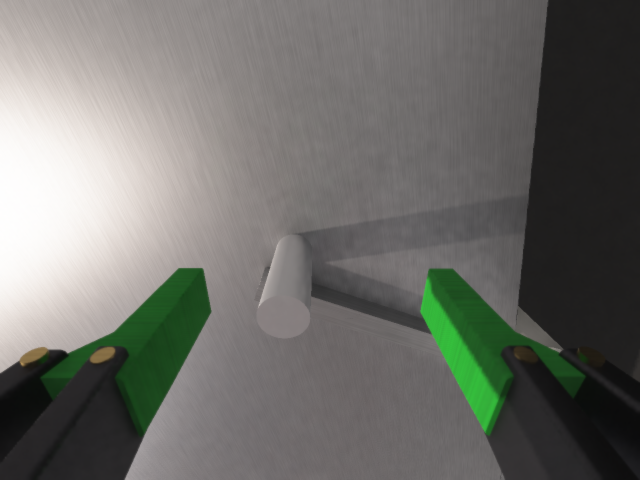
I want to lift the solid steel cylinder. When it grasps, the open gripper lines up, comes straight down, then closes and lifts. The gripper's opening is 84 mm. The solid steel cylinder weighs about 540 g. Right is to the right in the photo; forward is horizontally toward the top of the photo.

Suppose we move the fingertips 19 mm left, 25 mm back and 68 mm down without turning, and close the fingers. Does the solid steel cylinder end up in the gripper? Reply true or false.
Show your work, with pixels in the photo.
Open fingertips: (222, 262) and (352, 262)
Their height above the table: 60 mm
Way in: clear.
The fingers overlap it by 28 mm from their tips.
They meet a corner or a slope.
That's too steep for friction to hold.
Answer: false

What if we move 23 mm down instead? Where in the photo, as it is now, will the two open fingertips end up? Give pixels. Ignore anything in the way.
(225, 262) and (406, 262)

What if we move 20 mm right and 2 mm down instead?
(261, 288) and (473, 288)
